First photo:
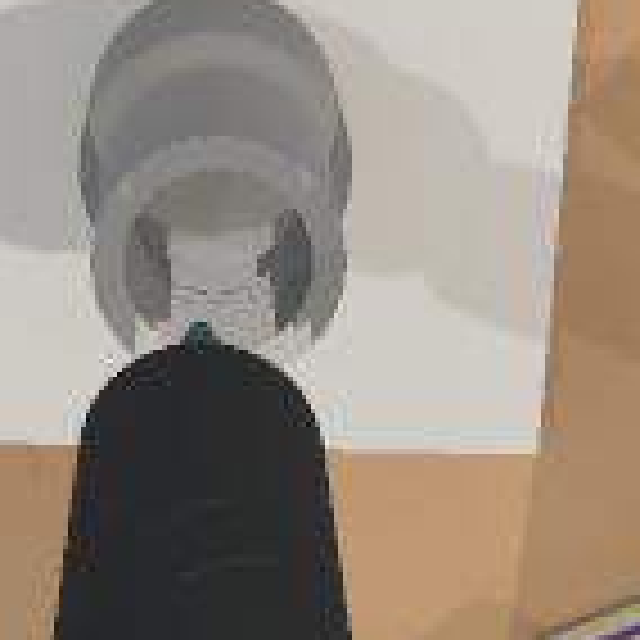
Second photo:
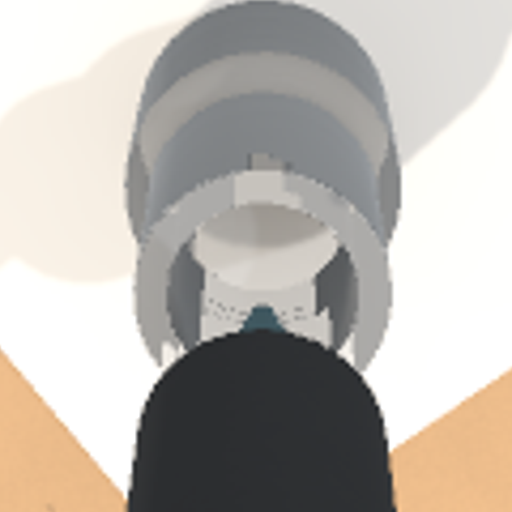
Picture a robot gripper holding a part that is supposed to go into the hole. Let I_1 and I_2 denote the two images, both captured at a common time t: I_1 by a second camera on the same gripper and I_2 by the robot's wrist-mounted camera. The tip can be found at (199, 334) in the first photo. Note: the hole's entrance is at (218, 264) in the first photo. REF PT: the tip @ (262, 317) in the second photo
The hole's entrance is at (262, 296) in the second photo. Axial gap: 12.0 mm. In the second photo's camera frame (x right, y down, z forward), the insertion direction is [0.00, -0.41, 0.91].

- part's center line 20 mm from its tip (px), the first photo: (200, 429)
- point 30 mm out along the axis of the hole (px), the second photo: (261, 438)
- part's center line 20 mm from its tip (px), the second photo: (261, 416)
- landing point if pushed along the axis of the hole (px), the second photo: (263, 267)
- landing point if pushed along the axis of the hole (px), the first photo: (199, 287)
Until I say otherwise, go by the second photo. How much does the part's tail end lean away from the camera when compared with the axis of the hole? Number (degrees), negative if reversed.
0.0
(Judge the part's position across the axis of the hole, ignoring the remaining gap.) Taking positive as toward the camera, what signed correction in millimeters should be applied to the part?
-2.3 mm
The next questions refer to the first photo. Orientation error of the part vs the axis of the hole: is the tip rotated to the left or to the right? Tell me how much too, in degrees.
0.0°
